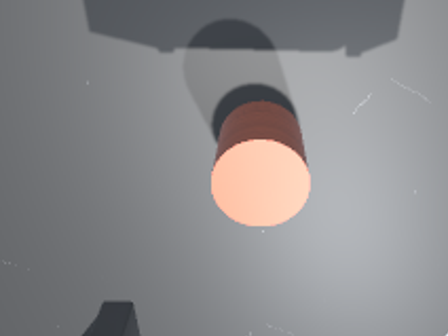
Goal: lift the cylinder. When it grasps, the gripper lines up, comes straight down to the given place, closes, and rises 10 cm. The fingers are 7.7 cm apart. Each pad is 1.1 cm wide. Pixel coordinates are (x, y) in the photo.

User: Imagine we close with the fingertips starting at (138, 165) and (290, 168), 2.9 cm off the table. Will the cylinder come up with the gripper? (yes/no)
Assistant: no
